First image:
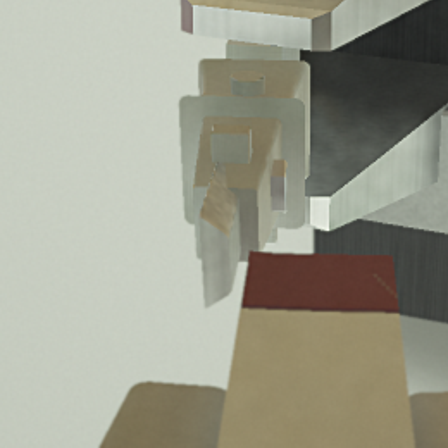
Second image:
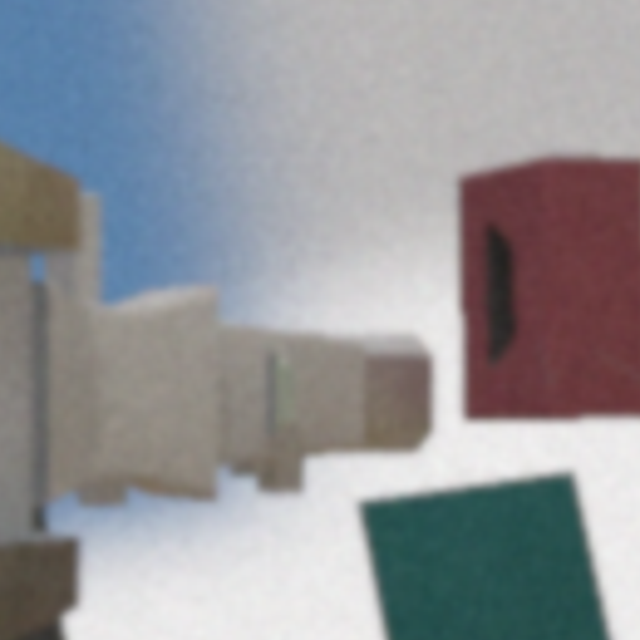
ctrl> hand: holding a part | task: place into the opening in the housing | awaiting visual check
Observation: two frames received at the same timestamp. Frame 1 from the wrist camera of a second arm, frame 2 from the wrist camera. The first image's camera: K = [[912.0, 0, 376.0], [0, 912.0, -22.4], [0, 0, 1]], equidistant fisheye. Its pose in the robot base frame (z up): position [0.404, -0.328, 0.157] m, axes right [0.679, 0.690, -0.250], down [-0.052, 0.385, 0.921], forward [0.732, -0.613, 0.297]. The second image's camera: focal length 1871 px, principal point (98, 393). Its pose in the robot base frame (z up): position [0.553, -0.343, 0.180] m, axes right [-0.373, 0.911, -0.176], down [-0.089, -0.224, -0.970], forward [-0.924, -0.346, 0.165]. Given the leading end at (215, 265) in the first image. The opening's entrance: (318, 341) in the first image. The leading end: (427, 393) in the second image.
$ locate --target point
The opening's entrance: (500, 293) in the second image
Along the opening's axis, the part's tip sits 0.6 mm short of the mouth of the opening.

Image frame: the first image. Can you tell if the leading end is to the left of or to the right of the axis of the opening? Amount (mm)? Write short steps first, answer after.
Leading end at (215, 265), opening at (318, 341)
Gap along the axis ≈ 0.6 mm
Pushed straight in, it lands at (214, 269)
Its miss has a component of 111.8 px to the left
Scale that way ≈ 14.67 px/mm
Offset = 111.8 / 14.67 = 7.6 mm
So: 7.6 mm left
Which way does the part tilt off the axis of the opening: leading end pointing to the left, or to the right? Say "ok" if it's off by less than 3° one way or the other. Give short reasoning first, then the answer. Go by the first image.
Leading end at (215, 265)
50 mm back along its center line: (273, 49)
If it were straight, that would be at (267, 45)
The difference has a component of 6.7 px to the right
At about 8.41 px/mm, that's 6.7 / 8.41 = 0.8 mm
Its tail end leans asin(0.8 / 50) = 1° that way, so its leading end points to the left
So: ok
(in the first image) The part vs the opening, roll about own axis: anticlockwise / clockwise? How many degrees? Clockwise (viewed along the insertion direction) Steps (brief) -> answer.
Across its leading end, its midline runs from (200, 264) to (230, 265)
Matched to the opening, that would run from (200, 264) to (230, 266)
So it's rolled about 1° clockwise
So: 1° clockwise
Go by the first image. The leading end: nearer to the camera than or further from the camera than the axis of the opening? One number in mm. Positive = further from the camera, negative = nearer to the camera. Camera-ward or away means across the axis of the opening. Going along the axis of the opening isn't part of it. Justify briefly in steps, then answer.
The first image: leading end at (215, 265), opening at (318, 341)
The second image: leading end at (427, 393), opening at (500, 293)
Let g be the gap along the axis, d the offset away from the first image's camera, and s the offset to the right in the first image
s ≈ -7.6 mm
In the first image it looks 4.9 mm out along the axis: 0.59 g - 0.81 d - 0.08 s = 4.9
In the second image it looks 4.2 mm out along the axis: 0.82 g + 0.1 d - 0.56 s = 4.2
Solving: g = 0.5 mm, d = -4.9 mm
So: -4.9
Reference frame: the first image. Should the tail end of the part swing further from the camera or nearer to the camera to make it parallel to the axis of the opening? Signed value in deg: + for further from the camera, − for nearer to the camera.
0
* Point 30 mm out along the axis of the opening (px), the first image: (323, 164)
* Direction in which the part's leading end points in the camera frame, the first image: [0.03, 0.22, -0.98]
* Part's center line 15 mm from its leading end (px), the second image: (207, 393)
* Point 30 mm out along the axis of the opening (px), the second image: (12, 287)
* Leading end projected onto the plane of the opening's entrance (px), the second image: (435, 393)
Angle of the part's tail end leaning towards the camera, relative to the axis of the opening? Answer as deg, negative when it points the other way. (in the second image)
1
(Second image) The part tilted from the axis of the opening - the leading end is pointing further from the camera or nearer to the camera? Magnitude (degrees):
1° further
